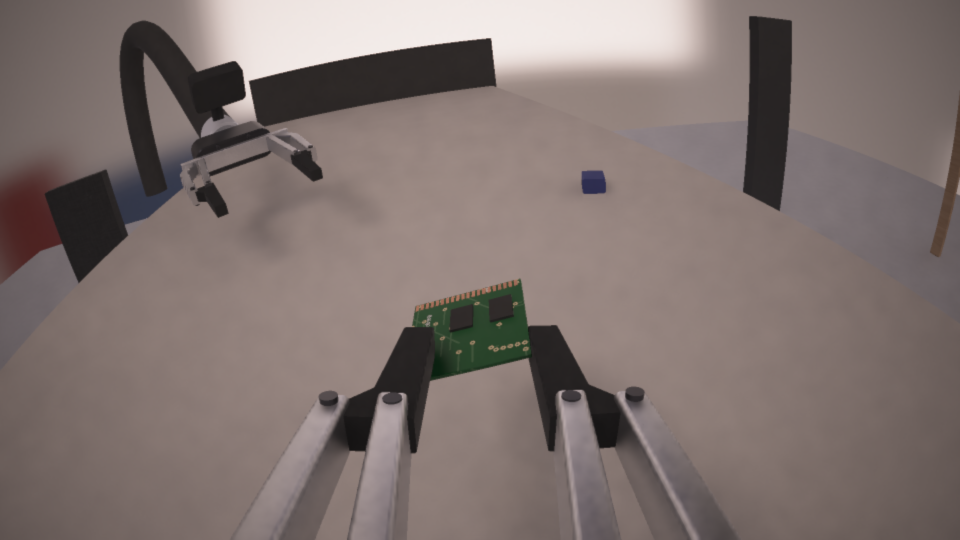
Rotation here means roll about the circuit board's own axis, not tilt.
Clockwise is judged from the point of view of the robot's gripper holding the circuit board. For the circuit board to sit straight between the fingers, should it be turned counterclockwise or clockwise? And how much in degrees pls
Clockwise, 17 degrees

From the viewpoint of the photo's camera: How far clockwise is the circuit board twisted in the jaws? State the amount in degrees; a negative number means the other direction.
-17

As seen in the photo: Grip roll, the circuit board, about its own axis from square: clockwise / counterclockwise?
Counterclockwise
